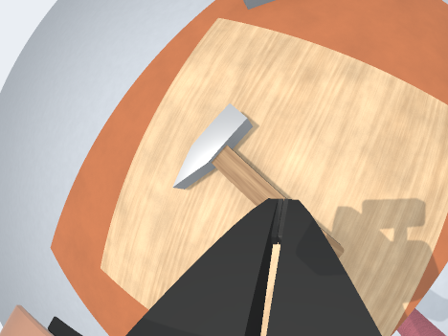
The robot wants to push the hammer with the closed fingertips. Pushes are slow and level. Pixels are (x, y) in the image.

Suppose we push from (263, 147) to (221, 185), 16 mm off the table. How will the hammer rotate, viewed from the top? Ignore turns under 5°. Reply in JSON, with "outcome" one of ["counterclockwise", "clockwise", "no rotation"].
{"outcome": "clockwise"}
